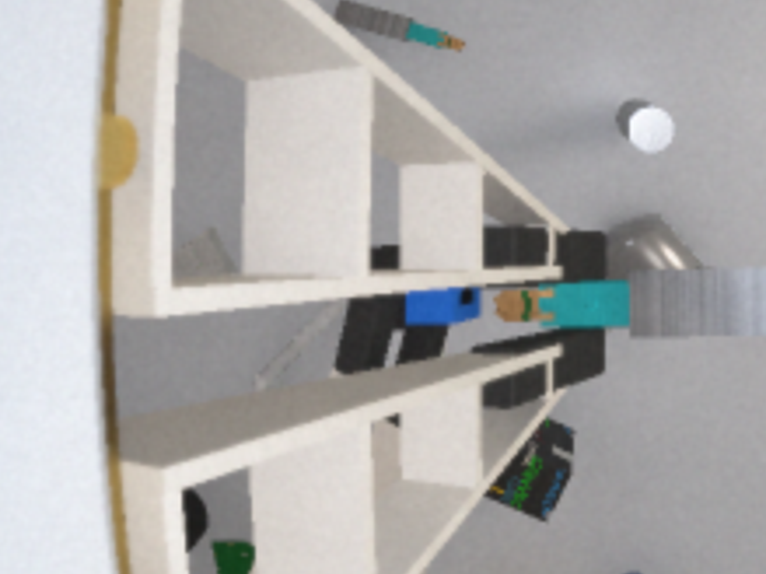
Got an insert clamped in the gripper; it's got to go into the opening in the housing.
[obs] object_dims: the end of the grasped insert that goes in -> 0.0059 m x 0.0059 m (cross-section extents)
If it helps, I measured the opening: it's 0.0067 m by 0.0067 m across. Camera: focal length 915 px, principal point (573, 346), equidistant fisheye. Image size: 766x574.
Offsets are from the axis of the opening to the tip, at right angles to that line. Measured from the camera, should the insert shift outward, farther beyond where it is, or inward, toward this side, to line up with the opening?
Outward
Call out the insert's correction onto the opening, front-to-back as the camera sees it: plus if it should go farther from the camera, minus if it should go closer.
+7.3 mm
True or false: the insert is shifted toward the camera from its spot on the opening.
True
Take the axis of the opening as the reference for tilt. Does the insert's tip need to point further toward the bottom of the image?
No
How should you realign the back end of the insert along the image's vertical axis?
Tilt it down
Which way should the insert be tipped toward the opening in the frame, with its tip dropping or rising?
rising
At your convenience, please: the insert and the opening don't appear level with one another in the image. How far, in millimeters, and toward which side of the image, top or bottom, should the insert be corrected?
Toward the top, 3.6 mm
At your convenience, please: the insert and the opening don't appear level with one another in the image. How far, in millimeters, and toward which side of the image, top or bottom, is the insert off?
Toward the bottom, 3.6 mm
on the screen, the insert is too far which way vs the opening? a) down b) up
a
